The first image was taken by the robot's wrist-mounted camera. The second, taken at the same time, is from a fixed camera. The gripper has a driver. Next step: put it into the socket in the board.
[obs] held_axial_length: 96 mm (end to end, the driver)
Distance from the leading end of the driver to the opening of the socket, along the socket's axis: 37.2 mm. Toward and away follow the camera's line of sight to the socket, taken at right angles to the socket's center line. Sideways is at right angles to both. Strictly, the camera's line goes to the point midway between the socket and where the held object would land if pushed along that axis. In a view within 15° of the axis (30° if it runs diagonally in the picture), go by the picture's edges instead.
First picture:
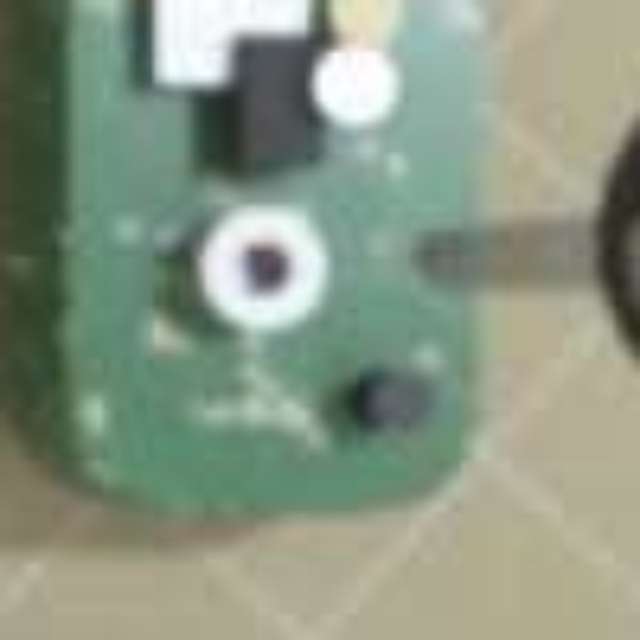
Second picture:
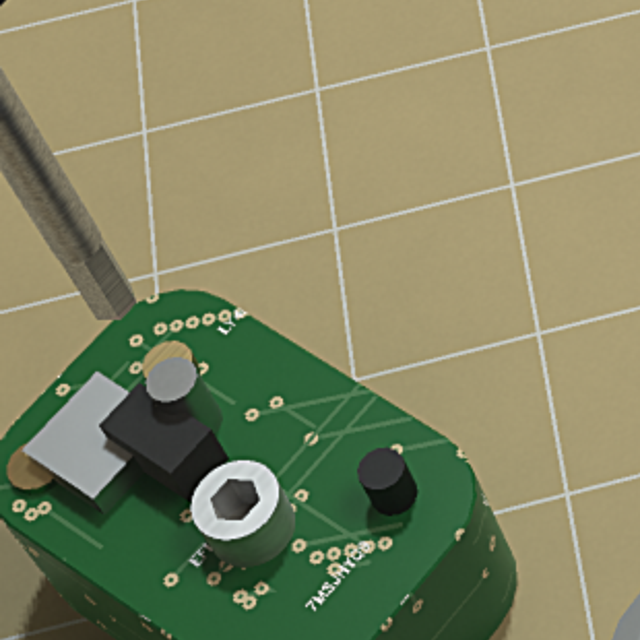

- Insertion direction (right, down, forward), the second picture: [0.07, 0.60, 0.80]
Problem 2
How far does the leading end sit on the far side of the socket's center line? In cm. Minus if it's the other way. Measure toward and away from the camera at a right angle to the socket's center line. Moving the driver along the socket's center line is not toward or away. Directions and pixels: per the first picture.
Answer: +0.02
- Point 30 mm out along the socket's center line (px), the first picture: (399, 261)
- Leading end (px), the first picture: (441, 259)
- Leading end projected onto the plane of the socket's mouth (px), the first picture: (266, 268)
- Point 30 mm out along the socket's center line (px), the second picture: (139, 346)
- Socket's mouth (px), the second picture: (235, 499)
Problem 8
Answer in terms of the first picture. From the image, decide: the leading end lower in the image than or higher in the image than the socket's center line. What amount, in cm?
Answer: 0.00 cm
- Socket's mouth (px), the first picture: (264, 268)
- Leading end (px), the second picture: (114, 303)
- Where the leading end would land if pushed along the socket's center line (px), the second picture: (236, 498)
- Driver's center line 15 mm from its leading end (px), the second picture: (57, 211)
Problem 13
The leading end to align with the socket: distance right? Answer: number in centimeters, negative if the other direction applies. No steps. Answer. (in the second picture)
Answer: -0.02
